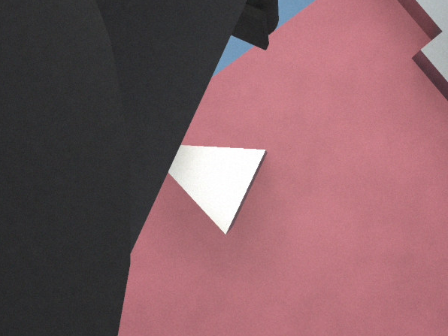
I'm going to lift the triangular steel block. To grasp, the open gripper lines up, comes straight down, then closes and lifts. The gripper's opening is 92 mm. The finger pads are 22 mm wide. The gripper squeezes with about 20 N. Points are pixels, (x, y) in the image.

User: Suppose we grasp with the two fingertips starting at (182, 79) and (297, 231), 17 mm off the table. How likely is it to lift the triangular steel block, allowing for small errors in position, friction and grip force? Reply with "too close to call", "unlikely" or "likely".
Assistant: too close to call
